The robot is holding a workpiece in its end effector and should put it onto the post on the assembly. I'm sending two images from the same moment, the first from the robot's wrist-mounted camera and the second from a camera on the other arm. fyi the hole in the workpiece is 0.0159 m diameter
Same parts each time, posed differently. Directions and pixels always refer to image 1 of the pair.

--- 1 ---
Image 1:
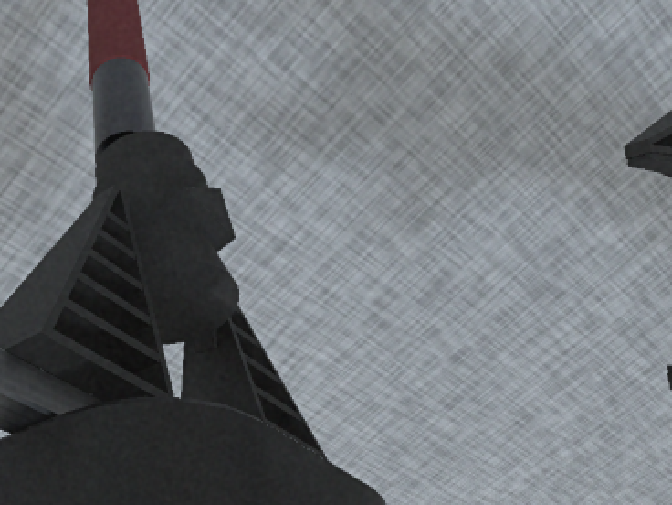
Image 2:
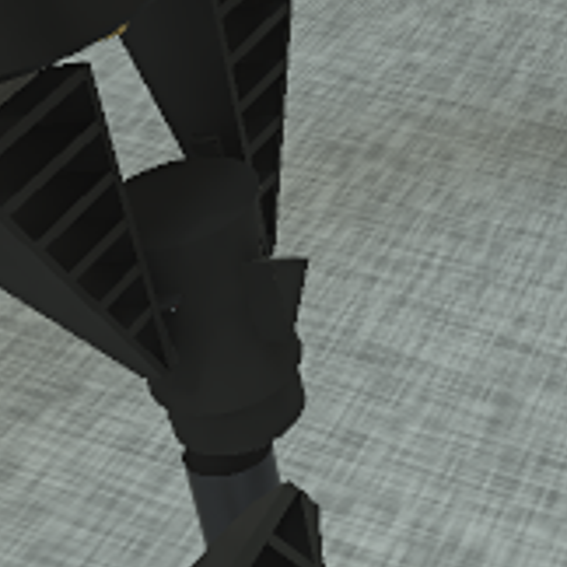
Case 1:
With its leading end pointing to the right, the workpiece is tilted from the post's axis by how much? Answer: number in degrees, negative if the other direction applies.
-3

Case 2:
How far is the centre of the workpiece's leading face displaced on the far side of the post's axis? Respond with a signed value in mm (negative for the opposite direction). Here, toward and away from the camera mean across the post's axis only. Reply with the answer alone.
-2

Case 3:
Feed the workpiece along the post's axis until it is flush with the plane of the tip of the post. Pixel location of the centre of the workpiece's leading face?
(141, 148)

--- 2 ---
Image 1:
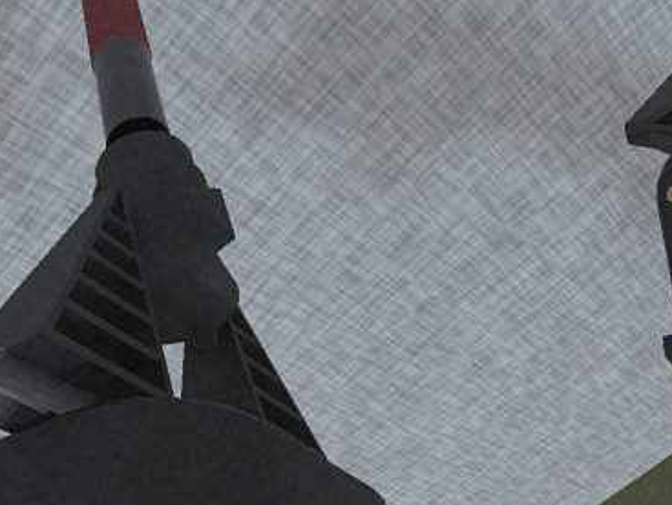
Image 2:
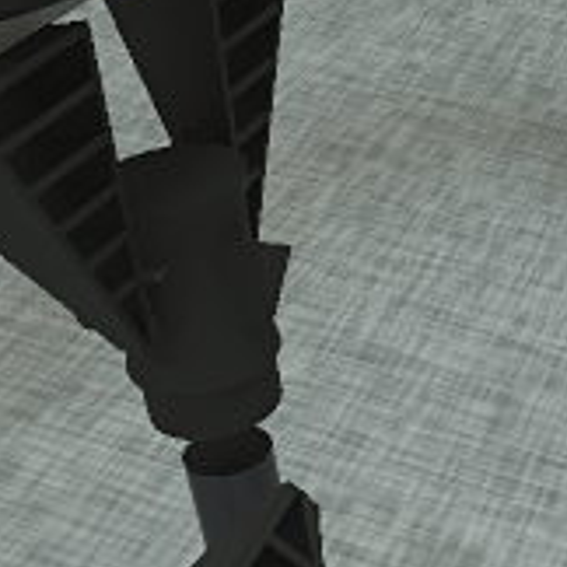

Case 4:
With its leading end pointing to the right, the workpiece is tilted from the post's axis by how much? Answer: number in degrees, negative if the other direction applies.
0

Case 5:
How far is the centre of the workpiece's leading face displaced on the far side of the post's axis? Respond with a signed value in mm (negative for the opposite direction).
0

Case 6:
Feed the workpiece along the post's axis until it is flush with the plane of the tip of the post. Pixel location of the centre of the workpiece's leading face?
(138, 143)

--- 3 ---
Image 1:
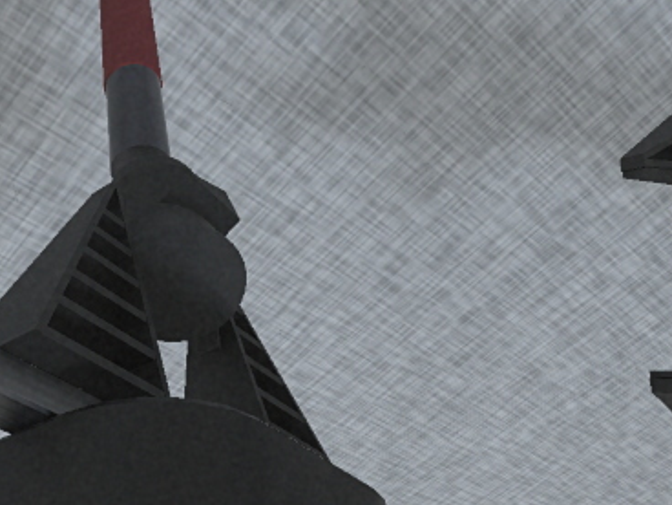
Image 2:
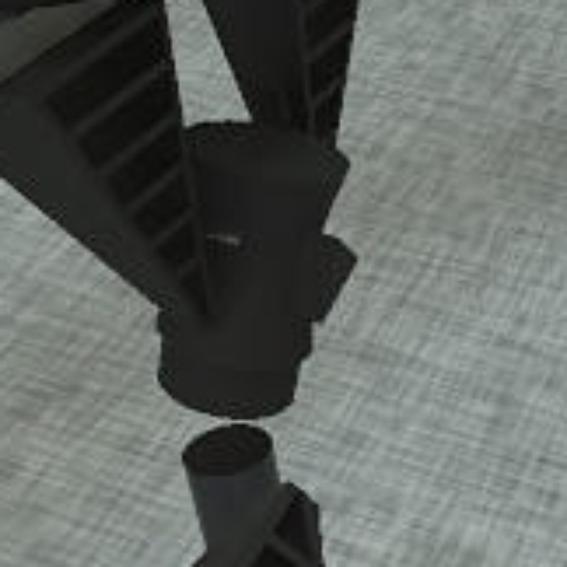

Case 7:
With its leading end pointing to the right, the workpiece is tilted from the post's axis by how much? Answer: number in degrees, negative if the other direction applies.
-4

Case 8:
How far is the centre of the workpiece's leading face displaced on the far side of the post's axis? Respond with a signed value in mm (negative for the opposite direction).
-2

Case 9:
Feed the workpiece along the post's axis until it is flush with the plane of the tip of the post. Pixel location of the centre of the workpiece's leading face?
(149, 163)

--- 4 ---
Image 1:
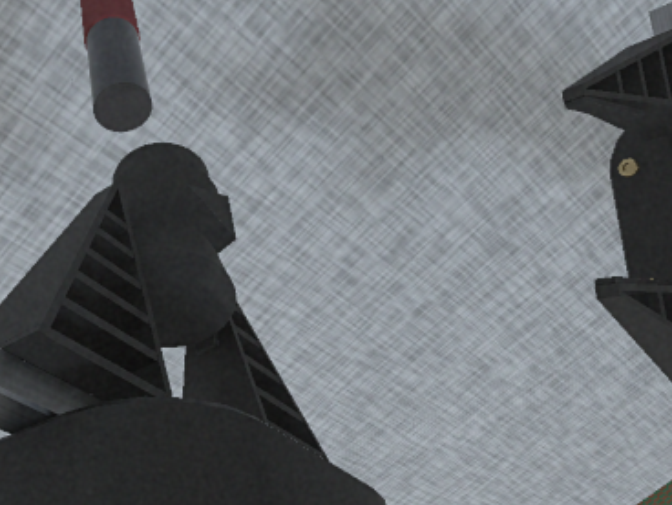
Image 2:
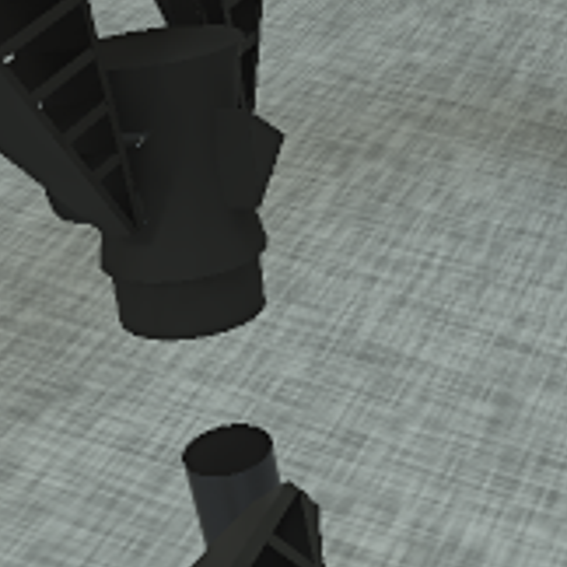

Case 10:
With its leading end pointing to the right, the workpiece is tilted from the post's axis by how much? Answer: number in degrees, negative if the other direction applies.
5

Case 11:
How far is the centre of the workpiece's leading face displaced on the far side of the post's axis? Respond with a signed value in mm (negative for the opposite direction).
2

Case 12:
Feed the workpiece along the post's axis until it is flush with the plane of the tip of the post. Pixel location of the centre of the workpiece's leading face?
(146, 110)

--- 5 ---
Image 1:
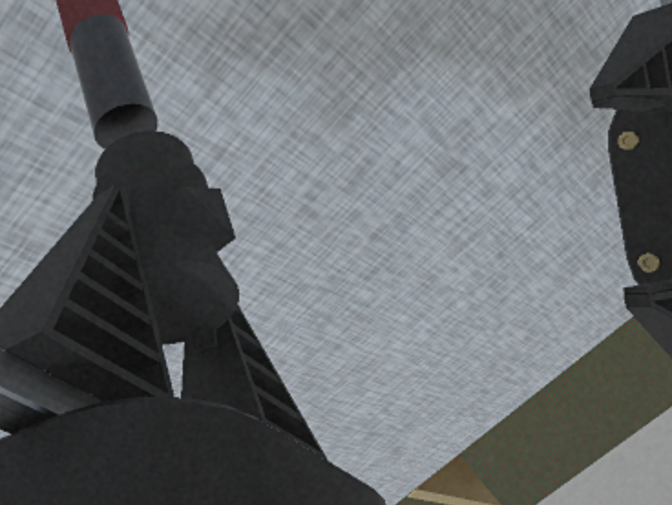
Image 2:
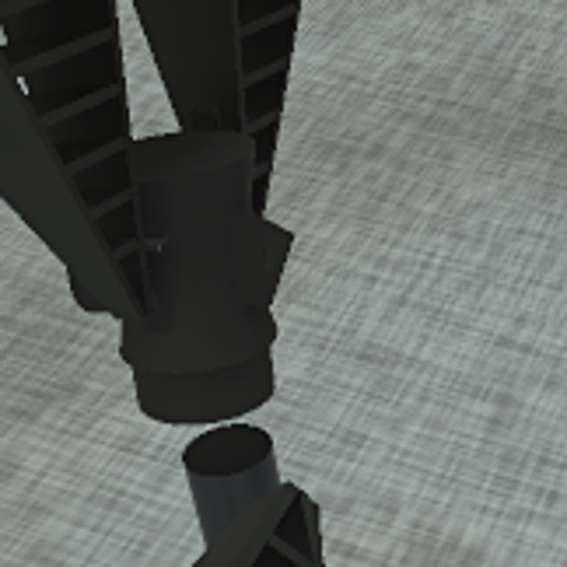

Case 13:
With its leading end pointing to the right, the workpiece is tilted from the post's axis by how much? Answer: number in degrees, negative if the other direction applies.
4

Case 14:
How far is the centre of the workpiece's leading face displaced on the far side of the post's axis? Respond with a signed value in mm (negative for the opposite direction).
2

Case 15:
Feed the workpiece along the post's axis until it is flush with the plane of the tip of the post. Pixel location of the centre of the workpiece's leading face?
(132, 132)
